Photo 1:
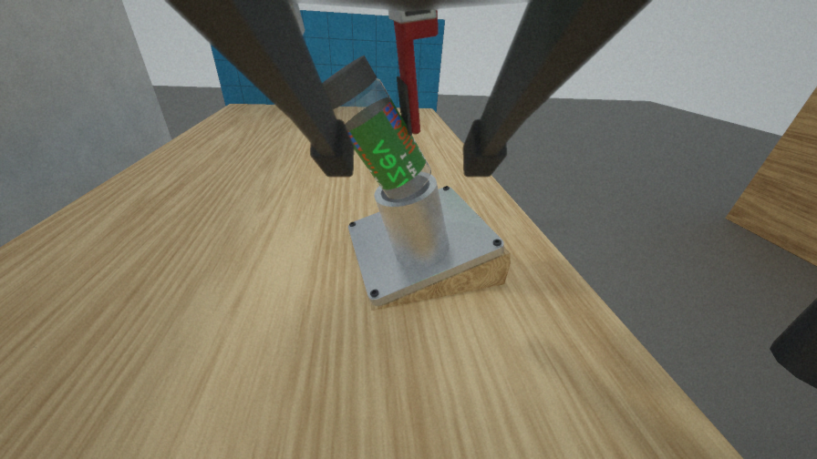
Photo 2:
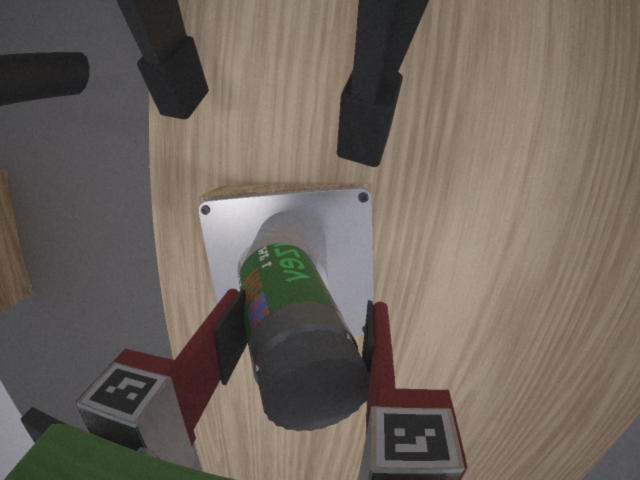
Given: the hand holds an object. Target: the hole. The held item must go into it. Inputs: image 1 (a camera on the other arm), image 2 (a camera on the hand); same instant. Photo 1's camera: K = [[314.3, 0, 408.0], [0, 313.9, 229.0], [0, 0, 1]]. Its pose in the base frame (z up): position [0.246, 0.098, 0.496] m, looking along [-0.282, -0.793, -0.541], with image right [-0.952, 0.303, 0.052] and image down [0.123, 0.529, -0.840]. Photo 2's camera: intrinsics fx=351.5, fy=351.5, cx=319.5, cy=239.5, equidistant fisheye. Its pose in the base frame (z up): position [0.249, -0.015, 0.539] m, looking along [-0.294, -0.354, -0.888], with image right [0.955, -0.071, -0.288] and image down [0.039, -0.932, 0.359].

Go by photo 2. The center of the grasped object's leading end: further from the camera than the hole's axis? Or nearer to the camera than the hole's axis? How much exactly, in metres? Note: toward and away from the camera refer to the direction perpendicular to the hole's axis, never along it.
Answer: nearer, 0.0148 m
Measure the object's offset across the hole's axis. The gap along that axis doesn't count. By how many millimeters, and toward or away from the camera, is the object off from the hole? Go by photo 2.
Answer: 14.8 mm toward the camera.
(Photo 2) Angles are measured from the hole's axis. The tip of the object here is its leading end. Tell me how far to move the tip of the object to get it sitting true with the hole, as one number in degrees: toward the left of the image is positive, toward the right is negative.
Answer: -16°
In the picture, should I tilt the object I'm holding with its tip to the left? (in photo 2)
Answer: No
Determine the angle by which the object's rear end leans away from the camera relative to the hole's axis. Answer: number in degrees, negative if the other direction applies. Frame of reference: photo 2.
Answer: +1
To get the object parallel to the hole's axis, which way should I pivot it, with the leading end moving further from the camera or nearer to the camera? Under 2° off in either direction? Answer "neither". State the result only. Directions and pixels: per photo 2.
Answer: neither
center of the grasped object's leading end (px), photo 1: (409, 184)
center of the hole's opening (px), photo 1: (405, 187)
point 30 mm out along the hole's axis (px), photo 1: (394, 149)
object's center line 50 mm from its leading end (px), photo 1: (367, 117)
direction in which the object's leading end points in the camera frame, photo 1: [0.49, 0.69, 0.53]
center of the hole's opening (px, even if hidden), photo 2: (282, 287)
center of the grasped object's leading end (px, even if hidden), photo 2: (273, 267)
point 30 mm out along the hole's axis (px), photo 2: (276, 320)
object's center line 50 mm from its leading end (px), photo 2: (298, 339)
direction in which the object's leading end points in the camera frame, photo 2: [-0.27, -0.42, 0.87]
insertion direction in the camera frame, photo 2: [0.00, -0.35, 0.94]
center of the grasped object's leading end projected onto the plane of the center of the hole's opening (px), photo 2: (276, 258)
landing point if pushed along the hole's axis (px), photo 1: (413, 197)
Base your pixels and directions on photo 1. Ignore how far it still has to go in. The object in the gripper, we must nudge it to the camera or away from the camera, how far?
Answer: Away from the camera, 15.5 mm.
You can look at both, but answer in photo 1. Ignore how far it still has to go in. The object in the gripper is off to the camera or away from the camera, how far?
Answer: To the camera, 15.5 mm.
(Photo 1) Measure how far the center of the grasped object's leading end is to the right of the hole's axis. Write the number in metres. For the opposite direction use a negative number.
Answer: +0.0040
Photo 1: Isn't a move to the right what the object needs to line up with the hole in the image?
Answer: No
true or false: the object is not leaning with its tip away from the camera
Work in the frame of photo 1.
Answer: true
